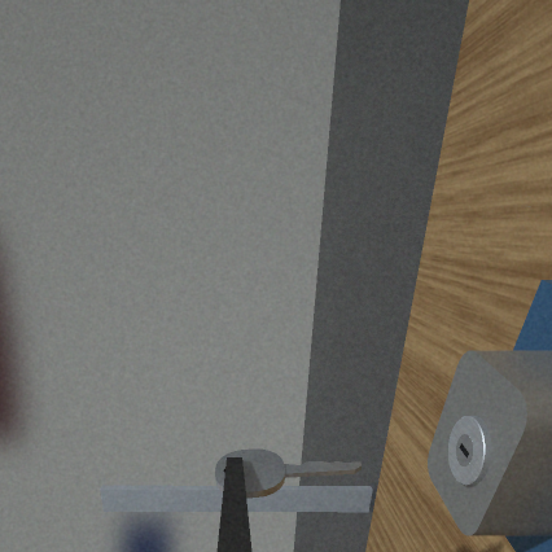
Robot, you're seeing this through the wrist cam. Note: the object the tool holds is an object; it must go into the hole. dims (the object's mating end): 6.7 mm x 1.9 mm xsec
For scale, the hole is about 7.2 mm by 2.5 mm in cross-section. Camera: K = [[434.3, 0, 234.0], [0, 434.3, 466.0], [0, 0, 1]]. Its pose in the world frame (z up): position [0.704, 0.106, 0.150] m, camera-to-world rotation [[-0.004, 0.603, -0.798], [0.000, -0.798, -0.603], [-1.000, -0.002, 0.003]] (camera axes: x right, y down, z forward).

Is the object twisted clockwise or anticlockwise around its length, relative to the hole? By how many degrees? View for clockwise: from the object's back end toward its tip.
Can't tell exactly from this view: probably between 5 degrees clockwise and 29 degrees anticlockwise. A closer look or another angle would help.
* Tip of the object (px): [360, 465]
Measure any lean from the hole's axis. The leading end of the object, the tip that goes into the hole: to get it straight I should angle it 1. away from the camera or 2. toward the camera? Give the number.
1
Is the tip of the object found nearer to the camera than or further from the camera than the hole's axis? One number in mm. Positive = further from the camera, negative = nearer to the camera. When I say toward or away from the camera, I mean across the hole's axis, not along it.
-8.9
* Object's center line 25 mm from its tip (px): [293, 469]
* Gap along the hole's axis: 42.8 mm
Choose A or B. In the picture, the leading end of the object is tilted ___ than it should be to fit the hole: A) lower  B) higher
B
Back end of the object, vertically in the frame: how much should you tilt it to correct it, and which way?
3°, up
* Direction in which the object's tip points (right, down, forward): [1.00, -0.06, -0.05]
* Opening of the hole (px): [464, 450]
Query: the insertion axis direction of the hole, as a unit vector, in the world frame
[0.00, 0.00, -1.00]
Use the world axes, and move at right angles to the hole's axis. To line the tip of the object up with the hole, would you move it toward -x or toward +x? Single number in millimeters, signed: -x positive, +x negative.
+10.7
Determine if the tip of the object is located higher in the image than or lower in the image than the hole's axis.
Lower
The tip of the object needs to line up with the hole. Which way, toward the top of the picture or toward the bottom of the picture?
Up
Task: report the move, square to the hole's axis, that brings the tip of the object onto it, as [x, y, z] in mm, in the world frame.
[-10.7, -0.4, 0.0]
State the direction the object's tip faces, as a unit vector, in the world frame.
[0.00, 0.07, -1.00]
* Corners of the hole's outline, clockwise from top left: [461, 442], [469, 453], [467, 458], [459, 447]
